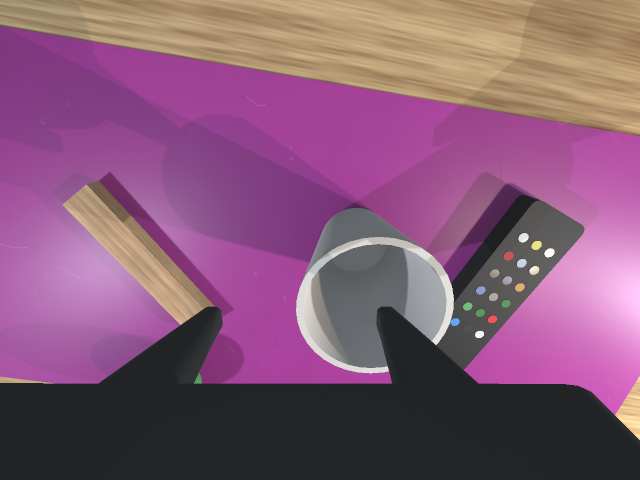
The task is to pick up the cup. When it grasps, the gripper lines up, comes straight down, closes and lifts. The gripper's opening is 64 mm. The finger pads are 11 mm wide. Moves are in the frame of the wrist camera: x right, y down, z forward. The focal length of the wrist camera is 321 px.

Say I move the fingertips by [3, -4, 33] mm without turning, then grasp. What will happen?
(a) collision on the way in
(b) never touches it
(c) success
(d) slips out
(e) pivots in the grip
c

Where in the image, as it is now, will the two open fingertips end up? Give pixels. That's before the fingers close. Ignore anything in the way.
[247, 295] and [371, 294]
